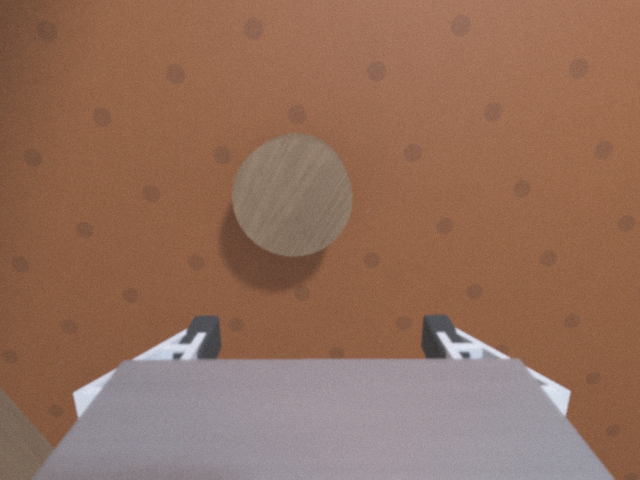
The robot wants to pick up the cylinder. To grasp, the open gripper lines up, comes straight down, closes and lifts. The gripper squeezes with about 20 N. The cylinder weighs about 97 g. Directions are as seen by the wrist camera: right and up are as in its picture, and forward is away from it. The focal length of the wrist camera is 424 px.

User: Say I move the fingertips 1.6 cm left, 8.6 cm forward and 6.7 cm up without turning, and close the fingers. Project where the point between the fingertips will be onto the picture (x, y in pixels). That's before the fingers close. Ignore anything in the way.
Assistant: [294, 190]

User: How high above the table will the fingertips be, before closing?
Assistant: 2.7 cm

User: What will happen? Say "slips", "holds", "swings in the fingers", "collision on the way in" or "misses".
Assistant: holds

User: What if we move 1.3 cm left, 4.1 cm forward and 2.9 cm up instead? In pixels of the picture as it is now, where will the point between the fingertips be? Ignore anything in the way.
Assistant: [295, 255]

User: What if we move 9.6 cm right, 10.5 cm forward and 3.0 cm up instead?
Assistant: [467, 250]
